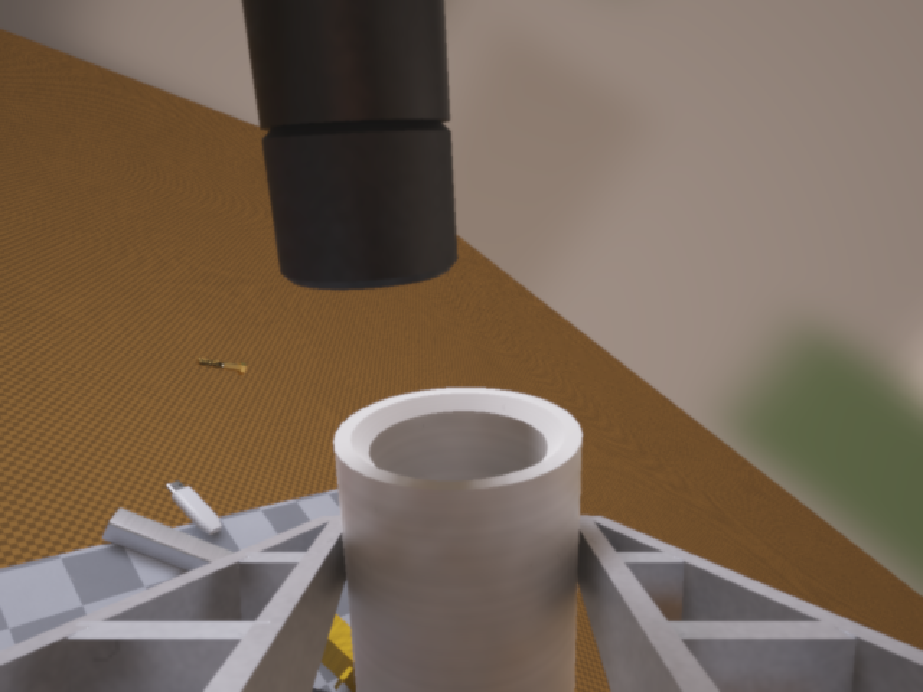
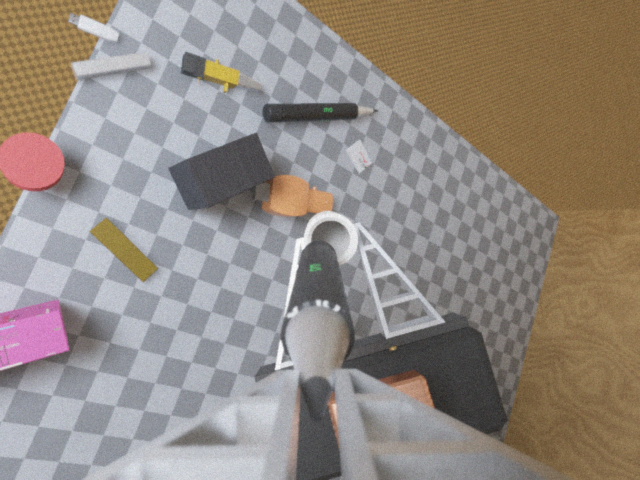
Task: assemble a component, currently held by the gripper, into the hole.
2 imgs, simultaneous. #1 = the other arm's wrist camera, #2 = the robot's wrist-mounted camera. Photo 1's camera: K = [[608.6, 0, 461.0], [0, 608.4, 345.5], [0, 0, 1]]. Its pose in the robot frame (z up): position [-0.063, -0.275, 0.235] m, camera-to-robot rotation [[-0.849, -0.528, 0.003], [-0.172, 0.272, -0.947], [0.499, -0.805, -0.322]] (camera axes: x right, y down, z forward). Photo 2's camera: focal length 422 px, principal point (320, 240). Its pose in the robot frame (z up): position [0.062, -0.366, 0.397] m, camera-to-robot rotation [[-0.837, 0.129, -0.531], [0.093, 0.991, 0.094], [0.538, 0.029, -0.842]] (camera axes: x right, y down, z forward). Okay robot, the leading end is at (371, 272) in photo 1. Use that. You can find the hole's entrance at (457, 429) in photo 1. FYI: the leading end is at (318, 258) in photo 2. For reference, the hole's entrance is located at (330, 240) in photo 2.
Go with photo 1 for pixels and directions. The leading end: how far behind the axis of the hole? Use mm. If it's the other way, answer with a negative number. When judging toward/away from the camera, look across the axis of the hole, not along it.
-4.4
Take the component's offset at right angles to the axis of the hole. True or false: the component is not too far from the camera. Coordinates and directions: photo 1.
True
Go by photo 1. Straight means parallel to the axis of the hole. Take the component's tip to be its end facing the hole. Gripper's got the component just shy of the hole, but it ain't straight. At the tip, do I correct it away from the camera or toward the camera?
Toward
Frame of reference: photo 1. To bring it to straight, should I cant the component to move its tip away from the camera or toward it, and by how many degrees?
Tip toward the camera, 1.9°
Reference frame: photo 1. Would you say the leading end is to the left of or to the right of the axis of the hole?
Left
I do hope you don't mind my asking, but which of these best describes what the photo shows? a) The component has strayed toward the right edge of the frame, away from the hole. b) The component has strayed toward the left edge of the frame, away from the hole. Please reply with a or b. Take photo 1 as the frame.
b
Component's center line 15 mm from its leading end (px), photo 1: (357, 123)
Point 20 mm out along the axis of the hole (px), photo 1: (453, 268)
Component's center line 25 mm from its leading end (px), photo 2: (318, 267)
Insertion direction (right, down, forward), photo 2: [-0.01, -0.09, 1.00]
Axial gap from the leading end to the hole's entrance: 20.5 mm
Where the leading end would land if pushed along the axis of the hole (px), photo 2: (318, 253)
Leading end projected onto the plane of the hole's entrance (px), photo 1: (383, 449)
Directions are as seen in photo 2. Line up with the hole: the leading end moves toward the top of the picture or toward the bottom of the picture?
Up
